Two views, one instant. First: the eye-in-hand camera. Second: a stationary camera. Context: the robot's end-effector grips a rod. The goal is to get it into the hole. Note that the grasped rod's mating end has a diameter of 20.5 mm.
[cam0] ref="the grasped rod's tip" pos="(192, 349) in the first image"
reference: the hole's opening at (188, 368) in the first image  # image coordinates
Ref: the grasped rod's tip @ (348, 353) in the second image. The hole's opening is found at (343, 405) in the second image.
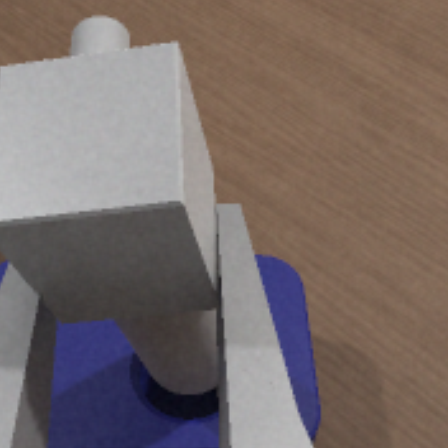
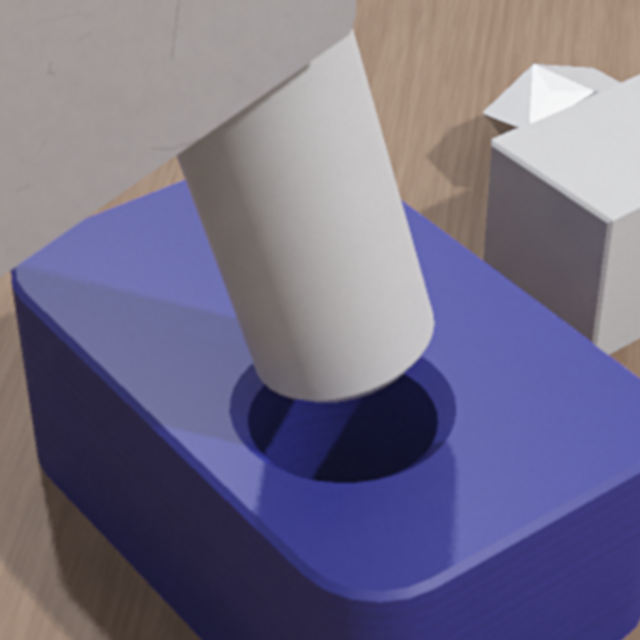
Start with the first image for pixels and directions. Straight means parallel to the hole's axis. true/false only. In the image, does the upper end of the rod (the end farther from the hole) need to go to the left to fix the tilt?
false
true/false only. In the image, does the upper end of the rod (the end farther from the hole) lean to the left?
true
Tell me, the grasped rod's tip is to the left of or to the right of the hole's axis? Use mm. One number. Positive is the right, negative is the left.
0.8
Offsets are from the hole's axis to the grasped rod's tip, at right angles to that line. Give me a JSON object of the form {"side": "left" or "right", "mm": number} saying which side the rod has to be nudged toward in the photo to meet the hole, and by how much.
{"side": "left", "mm": 0.8}
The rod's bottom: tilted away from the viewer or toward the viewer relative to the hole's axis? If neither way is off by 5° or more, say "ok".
away
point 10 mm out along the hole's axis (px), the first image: (189, 345)
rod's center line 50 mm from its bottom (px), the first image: (142, 248)
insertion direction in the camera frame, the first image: [0.00, 0.66, 0.75]
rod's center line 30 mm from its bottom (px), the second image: (272, 122)
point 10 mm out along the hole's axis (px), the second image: (343, 337)
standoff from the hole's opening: 8.2 mm
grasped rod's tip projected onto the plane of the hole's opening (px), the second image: (347, 409)
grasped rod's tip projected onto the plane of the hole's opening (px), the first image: (192, 368)
